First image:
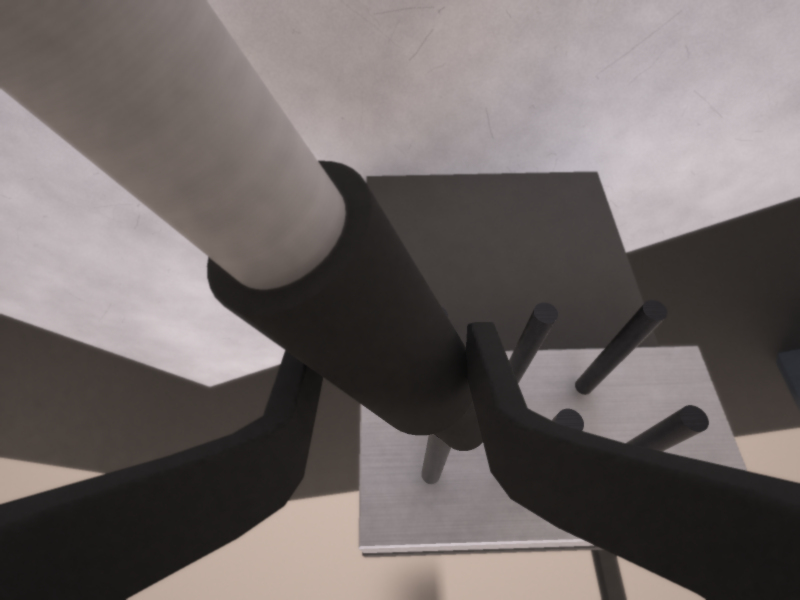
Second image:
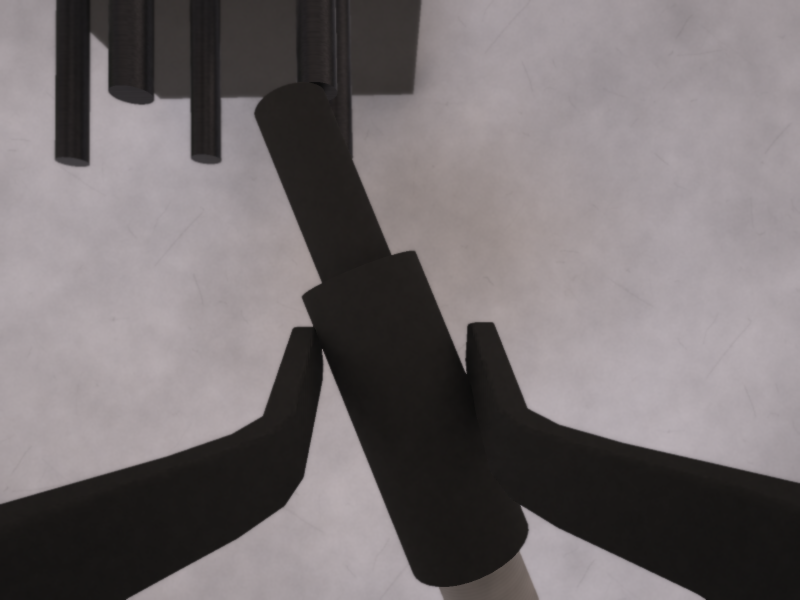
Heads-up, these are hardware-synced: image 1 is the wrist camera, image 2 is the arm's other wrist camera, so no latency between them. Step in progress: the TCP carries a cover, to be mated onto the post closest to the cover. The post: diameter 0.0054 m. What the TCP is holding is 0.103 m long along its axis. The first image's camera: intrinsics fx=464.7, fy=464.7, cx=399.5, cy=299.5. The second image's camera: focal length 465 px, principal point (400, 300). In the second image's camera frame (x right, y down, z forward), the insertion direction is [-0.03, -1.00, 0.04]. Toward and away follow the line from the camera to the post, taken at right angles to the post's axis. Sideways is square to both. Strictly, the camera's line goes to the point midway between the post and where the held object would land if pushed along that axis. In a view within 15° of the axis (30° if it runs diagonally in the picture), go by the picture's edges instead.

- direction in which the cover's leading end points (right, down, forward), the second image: [-0.38, -0.92, 0.03]
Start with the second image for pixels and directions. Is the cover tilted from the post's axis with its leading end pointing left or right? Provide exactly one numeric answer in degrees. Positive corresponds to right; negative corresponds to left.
-21
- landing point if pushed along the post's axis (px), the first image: (463, 427)
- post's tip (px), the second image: (317, 92)
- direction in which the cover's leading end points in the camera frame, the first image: [0.36, 0.48, 0.80]
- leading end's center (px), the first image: (464, 425)
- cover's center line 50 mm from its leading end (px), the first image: (349, 301)
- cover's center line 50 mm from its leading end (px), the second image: (432, 454)
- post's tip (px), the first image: (444, 425)
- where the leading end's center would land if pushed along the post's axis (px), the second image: (289, 90)
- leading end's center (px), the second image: (289, 103)
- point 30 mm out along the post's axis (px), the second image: (321, 314)
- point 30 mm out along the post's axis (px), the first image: (462, 364)
